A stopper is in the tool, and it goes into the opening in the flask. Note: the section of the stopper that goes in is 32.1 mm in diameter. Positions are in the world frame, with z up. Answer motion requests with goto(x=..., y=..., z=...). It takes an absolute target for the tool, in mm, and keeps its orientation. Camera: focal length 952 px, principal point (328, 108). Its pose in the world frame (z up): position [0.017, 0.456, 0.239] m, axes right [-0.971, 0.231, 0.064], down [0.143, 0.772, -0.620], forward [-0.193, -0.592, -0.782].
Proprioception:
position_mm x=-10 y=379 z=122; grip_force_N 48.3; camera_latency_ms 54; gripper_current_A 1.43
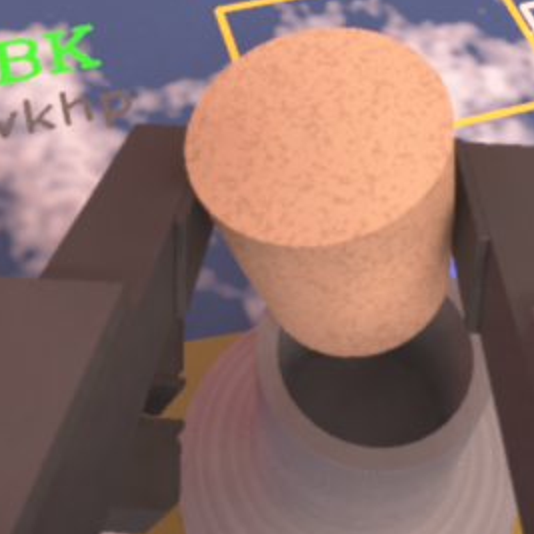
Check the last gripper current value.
1.43 A
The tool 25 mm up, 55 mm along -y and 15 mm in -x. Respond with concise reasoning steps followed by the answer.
Now at x=-10 y=379 z=122
Move by x=-15 y=-55 z=25
x: -10 - 15 = -25
y: 379 - 55 = 324
z: 122 + 25 = 147
Final answer: goto(x=-25, y=324, z=147)
